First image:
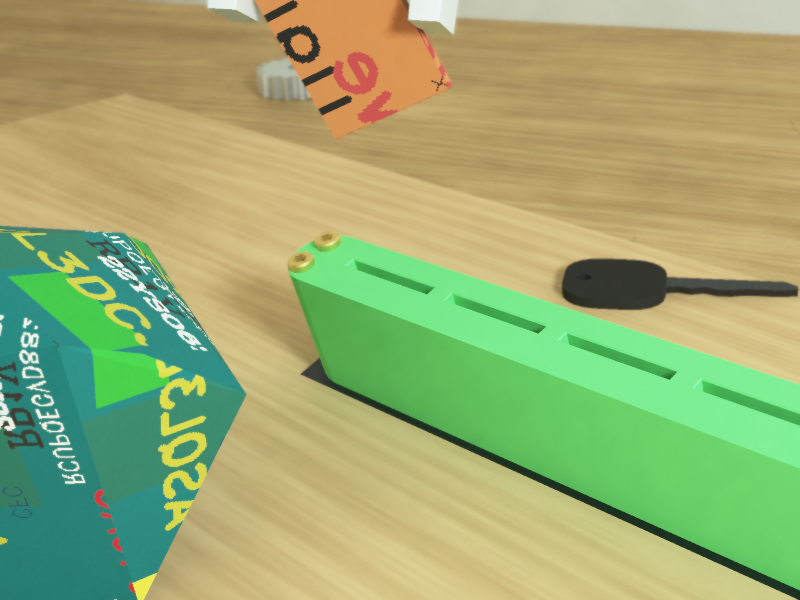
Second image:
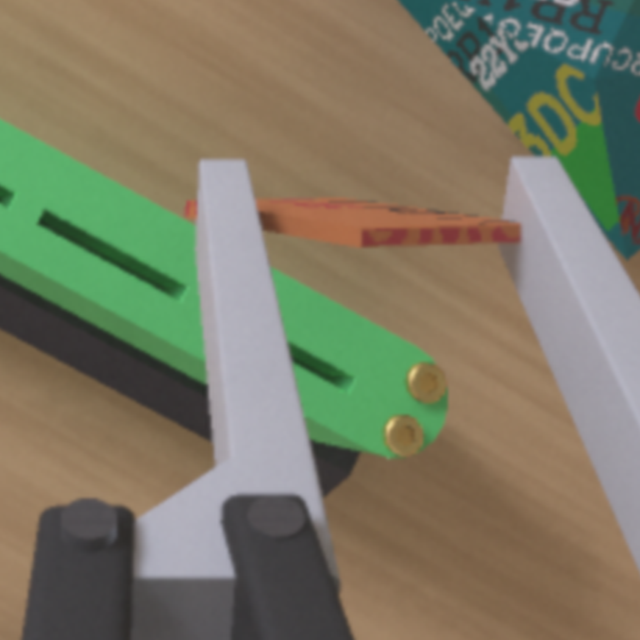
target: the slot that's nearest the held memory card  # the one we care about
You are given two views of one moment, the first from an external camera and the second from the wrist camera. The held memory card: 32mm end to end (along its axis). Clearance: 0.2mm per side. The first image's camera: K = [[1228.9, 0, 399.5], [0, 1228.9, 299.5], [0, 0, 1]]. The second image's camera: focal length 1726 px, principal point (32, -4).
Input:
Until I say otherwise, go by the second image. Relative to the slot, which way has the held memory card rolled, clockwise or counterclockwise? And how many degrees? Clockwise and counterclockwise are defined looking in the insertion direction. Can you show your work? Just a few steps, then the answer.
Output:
Across its leading end, its midline runs from (265, 215) to (266, 198)
Matched to the slot, that would run from (262, 214) to (269, 199)
So it's rolled about 28° counterclockwise
Answer: 28° counterclockwise
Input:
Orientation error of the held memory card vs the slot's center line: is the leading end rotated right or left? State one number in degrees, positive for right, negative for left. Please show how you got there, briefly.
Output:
Leading end at (266, 207)
30 mm back along its center line: (435, 233)
If it were straight, that would be at (357, 192)
The difference has a component of 83.1 px right
At about 8.85 px/mm, that's 83.1 / 8.85 = 9.4 mm
Its tail end leans asin(9.4 / 30) = 18° that way, so its leading end points left
Answer: -18
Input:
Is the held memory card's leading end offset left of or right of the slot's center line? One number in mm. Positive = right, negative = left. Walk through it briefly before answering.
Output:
Leading end at (266, 207), slot at (112, 255)
Gap along the axis ≈ 48.7 mm
Pushed straight in, it lands at (160, 224)
Its miss has a component of 48.2 px right
Scale that way ≈ 6.51 px/mm
Offset = 48.2 / 6.51 = 7.4 mm
Answer: 7.4
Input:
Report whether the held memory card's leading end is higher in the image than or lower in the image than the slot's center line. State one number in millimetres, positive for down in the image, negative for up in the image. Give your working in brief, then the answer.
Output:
Leading end at (266, 207), slot at (112, 255)
Gap along the axis ≈ 48.7 mm
Pushed straight in, it lands at (160, 224)
Its miss has a component of 31.9 px up in the image
Scale that way ≈ 6.78 px/mm
Offset = 31.9 / 6.78 = 4.7 mm
Answer: -4.7
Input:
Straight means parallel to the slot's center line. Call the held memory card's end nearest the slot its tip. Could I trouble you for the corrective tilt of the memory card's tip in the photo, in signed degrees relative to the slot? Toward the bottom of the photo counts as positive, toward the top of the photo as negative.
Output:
+8°
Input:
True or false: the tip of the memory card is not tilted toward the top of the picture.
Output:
False
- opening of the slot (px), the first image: (493, 312)
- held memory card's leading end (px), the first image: (392, 112)
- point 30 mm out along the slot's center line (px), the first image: (461, 185)
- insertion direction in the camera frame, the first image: [0.24, 0.78, 0.57]
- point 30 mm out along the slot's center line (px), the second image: (167, 250)
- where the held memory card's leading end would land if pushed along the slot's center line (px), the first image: (452, 328)
